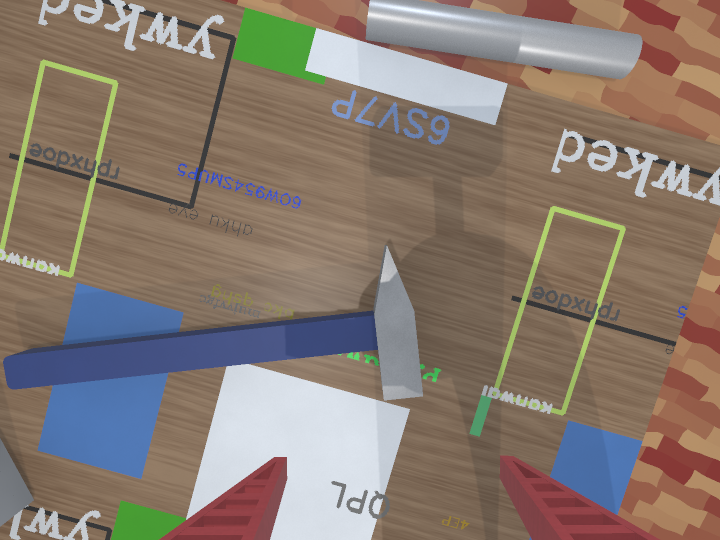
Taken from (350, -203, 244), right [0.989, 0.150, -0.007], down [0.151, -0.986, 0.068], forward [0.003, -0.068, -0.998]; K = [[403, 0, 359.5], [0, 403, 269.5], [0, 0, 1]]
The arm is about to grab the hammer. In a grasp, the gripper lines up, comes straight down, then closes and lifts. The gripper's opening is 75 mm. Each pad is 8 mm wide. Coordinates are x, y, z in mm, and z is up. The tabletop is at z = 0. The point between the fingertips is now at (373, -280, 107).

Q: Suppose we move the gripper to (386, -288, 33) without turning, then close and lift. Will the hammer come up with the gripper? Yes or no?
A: No
